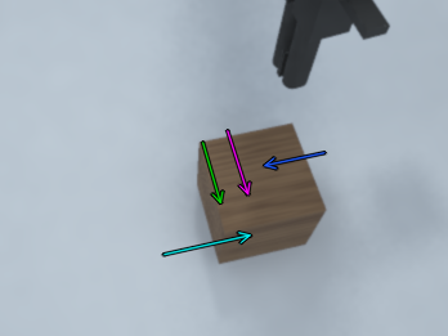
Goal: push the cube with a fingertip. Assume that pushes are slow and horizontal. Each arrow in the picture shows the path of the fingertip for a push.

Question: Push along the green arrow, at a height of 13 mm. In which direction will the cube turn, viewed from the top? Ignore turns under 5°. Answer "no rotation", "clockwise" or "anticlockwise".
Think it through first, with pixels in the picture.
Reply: The push goes from [202, 142] to [220, 202].
In the picture, it goes mostly down.
The center of mass is at [254, 195]. Projected to the push's height, it's at [251, 204].
The push's line passes left of the center of mass.
Pushing down, left of the center of mass, turns it counterclockwise.
Answer: anticlockwise
